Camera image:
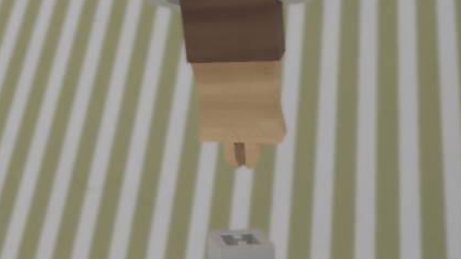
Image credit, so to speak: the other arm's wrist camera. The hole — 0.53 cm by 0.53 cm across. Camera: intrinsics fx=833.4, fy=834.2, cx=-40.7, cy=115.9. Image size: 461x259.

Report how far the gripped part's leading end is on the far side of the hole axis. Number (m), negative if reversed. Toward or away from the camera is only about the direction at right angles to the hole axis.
0.004

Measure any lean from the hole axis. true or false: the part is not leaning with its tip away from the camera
false

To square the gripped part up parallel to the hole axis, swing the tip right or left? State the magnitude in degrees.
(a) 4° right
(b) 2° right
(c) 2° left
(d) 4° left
d

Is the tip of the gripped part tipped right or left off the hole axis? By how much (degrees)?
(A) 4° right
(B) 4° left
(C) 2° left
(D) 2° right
A

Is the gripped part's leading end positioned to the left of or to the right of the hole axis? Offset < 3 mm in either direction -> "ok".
ok

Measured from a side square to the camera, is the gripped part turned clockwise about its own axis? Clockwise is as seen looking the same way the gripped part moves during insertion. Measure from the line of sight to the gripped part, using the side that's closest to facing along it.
yes

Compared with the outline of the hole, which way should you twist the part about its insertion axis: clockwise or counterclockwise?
Twist it counterclockwise.

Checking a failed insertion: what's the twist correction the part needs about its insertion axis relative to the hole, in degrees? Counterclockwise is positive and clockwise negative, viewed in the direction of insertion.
28°

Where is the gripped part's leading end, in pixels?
[245, 164]

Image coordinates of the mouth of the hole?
[240, 238]

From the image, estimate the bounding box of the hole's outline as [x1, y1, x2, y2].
[220, 232, 260, 244]

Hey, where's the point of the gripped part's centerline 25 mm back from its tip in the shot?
[231, 17]

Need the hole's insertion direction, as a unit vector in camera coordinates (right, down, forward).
[0.07, 0.98, 0.19]

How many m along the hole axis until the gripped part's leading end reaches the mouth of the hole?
0.012 m

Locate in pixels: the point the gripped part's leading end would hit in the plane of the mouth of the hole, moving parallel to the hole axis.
[245, 231]

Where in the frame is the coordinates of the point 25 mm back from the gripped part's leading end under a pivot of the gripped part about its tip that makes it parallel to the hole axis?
[245, 12]
